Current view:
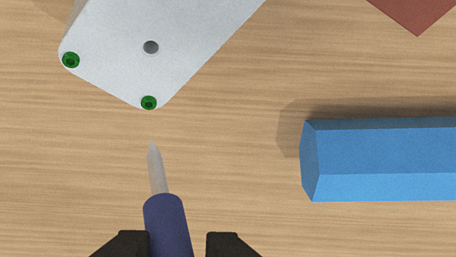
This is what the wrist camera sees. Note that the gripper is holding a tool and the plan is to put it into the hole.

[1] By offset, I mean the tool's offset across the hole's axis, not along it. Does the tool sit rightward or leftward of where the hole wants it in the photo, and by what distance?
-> Rightward, 2.3 mm
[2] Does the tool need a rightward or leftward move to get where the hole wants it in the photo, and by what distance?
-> Leftward, 2.3 mm
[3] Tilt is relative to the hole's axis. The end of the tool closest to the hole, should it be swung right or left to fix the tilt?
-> It should be swung right.
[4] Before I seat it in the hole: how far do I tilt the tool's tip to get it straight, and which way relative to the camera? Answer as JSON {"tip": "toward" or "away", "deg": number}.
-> {"tip": "toward", "deg": 9}
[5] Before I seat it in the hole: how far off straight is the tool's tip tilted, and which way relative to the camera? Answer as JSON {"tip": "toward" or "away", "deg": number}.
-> {"tip": "away", "deg": 9}
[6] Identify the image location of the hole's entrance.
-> [150, 48]
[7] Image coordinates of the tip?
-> [151, 141]
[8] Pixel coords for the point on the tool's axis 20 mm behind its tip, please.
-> [161, 197]
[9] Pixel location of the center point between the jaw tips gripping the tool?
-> [177, 252]
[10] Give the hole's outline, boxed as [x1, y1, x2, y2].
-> [142, 41, 158, 55]
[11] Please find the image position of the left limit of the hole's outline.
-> [142, 48]
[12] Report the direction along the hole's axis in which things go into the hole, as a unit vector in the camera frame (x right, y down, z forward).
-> [0.02, -0.71, 0.70]
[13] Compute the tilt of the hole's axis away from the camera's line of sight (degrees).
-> 35
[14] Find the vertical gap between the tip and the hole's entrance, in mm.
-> 41.1
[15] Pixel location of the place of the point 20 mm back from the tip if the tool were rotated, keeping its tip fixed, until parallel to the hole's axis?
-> [146, 206]
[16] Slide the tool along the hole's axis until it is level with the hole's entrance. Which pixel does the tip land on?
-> [158, 48]
